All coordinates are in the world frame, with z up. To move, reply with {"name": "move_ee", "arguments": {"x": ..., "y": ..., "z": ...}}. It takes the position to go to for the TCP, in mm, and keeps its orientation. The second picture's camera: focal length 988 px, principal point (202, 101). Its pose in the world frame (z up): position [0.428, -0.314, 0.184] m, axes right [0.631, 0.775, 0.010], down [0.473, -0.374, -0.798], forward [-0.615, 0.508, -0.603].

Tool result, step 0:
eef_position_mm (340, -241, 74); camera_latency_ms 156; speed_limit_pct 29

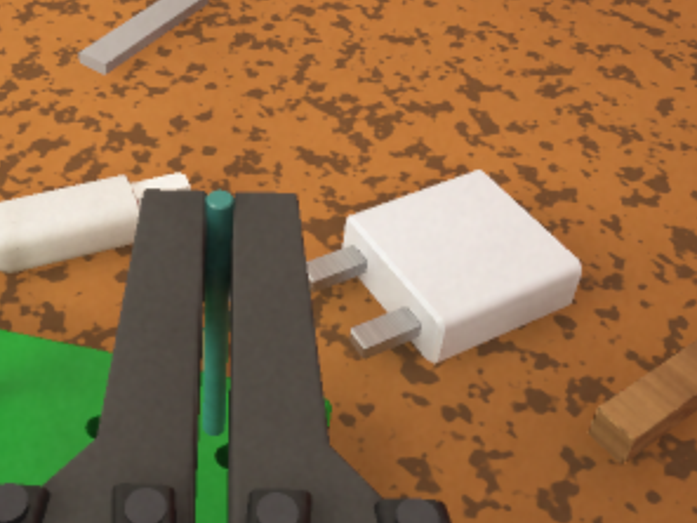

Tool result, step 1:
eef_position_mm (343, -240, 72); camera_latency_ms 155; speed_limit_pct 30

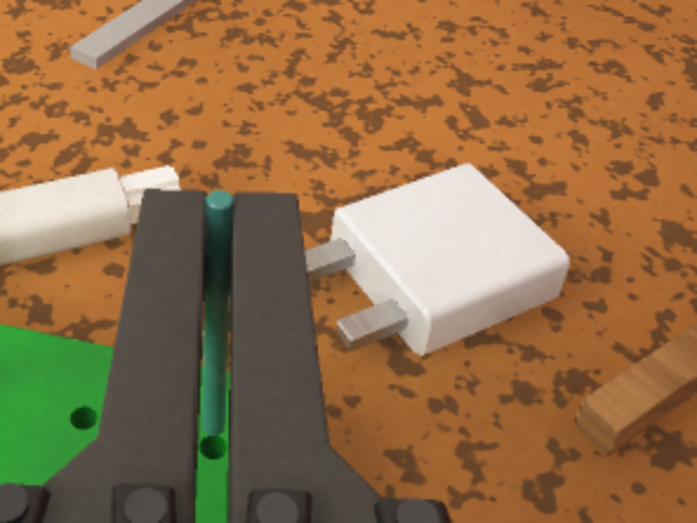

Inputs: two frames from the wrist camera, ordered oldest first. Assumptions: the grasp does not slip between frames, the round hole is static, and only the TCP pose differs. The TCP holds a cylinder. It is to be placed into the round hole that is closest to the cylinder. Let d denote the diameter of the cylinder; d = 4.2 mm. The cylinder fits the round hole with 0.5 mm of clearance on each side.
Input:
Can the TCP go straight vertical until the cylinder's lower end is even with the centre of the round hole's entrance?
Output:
{"name": "move_ee", "arguments": {"x": 343, "y": -240, "z": 66}}
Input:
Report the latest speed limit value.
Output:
30%
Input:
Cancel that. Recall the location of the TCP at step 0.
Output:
(340, -241, 74)
